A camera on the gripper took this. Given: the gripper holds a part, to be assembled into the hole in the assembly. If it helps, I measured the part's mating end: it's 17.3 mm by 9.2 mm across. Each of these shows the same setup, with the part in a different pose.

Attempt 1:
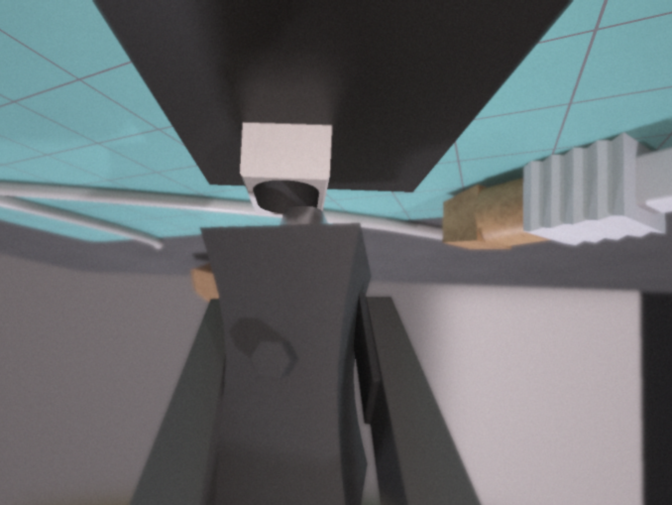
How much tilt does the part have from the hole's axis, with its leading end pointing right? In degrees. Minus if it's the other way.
0
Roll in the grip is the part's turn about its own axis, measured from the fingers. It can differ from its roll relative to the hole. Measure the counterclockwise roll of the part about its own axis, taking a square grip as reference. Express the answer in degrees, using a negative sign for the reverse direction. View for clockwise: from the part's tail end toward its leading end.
12
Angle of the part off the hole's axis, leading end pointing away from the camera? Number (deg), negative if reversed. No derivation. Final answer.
2
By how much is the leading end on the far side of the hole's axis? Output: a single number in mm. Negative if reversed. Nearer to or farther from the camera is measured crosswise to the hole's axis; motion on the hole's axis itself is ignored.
1.8

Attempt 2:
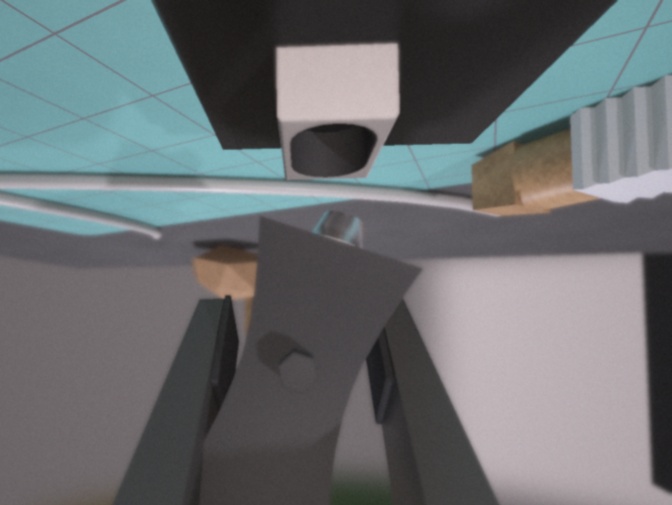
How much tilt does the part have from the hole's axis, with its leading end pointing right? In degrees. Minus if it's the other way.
19
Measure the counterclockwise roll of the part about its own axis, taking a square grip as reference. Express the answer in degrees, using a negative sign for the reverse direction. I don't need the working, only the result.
0
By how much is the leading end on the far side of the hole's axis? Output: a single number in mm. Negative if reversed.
16.8

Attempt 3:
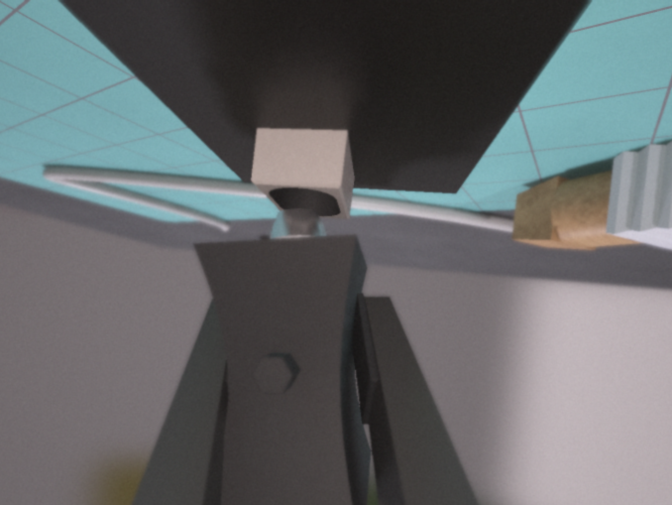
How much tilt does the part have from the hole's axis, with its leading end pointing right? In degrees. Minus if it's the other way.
-7
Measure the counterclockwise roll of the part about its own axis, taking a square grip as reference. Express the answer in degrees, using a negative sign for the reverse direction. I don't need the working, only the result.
11
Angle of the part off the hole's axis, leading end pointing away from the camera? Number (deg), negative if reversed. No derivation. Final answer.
1
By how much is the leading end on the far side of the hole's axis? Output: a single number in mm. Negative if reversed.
2.0

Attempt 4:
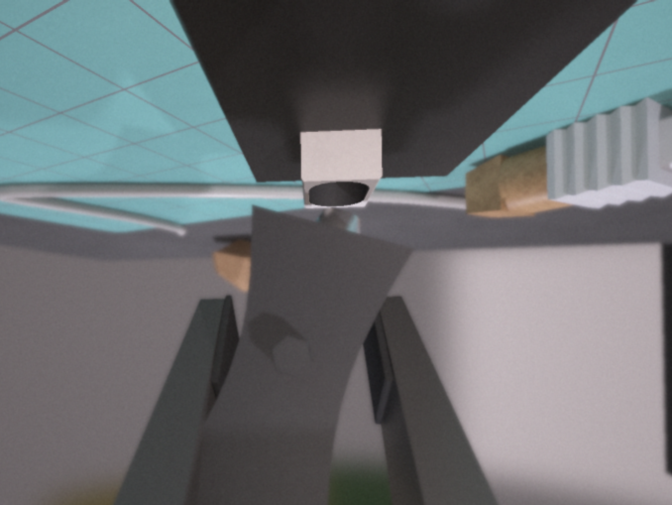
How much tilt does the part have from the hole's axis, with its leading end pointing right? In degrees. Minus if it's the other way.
17
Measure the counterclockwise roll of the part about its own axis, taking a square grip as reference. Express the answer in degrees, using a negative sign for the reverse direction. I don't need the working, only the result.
3
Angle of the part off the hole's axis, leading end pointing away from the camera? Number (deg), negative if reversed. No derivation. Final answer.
8
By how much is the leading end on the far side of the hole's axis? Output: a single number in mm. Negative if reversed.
-6.6

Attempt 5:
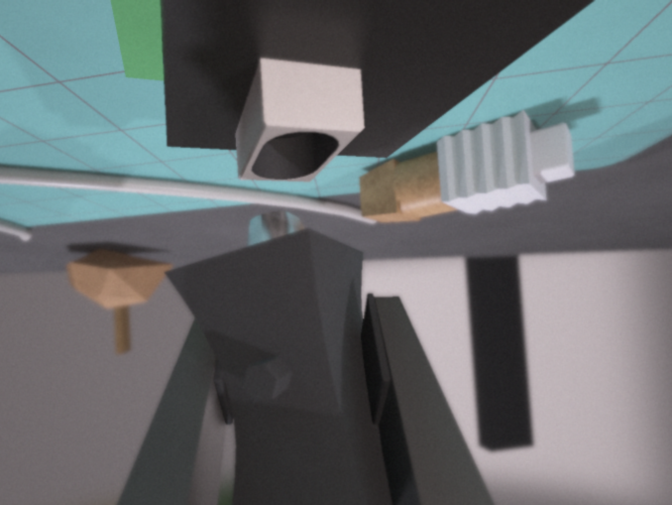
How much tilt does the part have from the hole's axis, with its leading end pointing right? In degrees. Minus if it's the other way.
-9
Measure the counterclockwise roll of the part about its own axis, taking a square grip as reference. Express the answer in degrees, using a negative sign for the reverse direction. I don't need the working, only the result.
19
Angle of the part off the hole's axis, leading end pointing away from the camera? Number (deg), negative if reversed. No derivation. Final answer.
1
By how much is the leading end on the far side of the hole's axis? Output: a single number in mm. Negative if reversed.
10.7

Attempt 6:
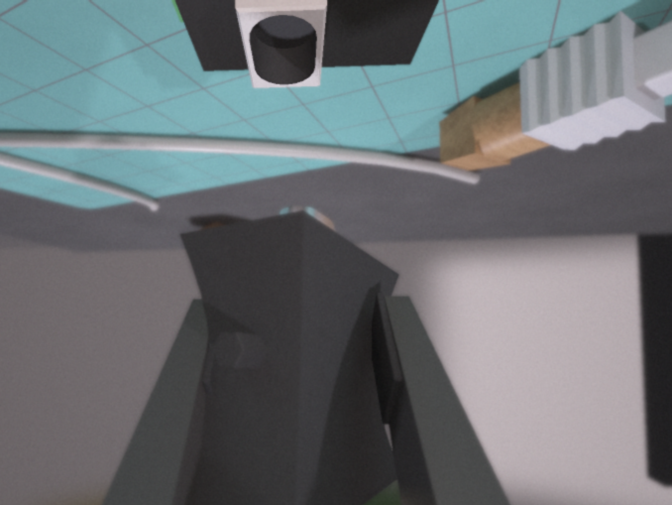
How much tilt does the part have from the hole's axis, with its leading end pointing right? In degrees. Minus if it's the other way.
3
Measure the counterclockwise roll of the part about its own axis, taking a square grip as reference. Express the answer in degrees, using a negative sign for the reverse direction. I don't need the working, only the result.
30
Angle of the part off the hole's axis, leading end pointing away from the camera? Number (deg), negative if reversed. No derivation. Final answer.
7
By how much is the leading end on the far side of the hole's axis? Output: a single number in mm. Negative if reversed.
4.6

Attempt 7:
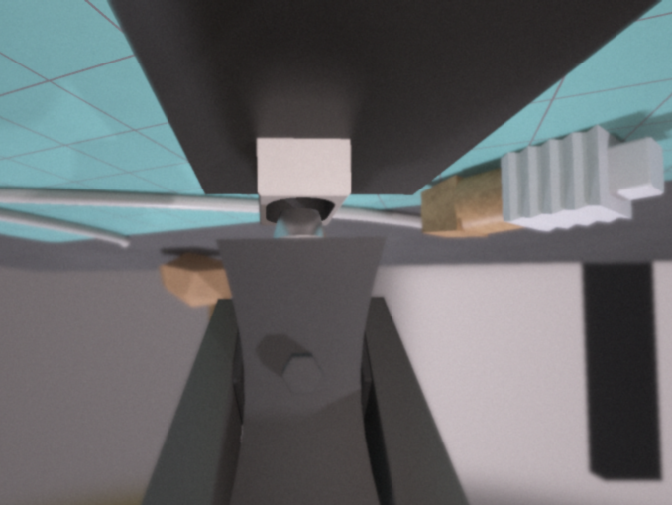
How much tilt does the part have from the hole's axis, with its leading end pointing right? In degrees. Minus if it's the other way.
0
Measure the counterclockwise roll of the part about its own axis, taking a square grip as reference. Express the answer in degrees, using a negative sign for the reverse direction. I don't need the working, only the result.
0
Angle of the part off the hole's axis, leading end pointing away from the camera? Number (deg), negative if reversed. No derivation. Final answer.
0
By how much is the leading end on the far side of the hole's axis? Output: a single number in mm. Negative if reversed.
2.8

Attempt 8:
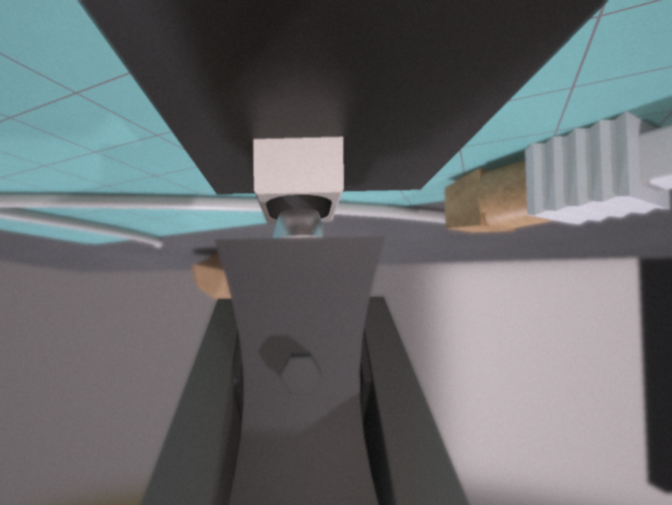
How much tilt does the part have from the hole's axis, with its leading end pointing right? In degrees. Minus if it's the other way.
0
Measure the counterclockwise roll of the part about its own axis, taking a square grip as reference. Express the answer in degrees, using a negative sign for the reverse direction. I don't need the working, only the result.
0
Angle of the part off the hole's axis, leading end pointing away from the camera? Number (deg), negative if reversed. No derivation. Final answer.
0
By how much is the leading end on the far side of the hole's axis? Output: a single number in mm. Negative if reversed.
0.0
